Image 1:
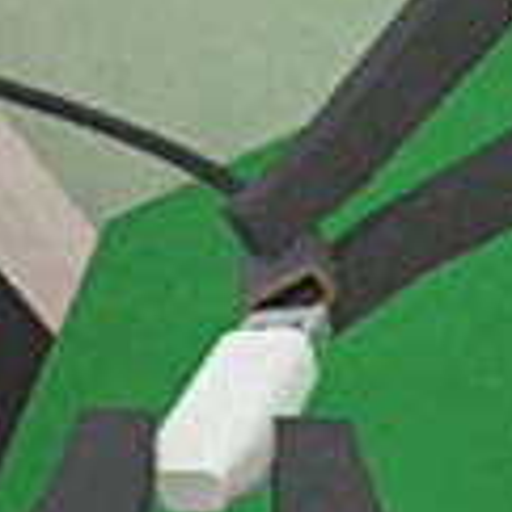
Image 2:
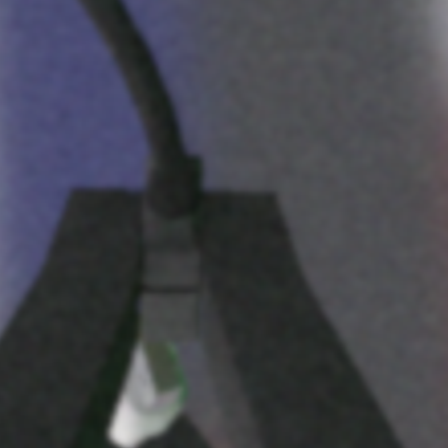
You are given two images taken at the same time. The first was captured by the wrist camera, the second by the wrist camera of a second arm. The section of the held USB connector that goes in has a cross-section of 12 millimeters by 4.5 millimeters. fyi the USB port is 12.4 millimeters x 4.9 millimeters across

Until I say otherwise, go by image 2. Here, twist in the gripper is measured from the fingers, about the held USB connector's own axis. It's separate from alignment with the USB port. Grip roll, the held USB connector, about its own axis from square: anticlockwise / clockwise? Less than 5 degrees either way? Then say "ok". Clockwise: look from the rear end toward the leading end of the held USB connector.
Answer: Anticlockwise
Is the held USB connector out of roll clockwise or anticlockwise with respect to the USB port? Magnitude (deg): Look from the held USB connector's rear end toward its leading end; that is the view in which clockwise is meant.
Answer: 20 degrees clockwise
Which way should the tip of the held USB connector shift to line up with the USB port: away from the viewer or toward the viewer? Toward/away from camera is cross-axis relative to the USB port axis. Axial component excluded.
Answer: Away
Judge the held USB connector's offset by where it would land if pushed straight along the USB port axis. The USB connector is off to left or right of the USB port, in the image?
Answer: Left
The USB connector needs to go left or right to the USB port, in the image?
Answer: Right
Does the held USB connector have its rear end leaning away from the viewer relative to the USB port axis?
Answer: Yes
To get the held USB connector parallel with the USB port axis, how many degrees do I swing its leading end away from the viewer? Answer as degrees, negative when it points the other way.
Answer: 16
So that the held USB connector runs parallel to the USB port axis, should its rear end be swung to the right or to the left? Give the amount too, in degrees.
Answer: 6 degrees right
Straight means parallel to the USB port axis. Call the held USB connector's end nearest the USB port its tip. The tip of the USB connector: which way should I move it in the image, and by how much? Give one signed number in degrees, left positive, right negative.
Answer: 6°
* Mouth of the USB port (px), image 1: x=287, y=302
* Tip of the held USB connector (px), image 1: x=291, y=322
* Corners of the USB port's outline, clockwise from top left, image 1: x=246, y=310, x=312, y=271, x=328, y=295, x=262, y=333
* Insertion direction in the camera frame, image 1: [0.03, -0.36, 0.93]
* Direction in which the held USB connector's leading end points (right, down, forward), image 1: [0.32, -0.40, 0.86]
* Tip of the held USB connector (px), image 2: x=156, y=351
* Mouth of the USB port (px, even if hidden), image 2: x=171, y=295
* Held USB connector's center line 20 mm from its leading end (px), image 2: x=143, y=379
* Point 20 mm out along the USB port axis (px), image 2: x=170, y=365
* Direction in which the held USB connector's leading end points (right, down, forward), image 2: [0.11, -0.43, -0.90]
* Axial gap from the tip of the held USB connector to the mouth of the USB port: 13 mm
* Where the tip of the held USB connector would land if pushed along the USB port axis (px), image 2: x=156, y=304
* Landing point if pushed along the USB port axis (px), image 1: x=288, y=288
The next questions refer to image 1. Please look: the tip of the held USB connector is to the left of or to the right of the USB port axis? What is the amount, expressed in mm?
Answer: 0 mm
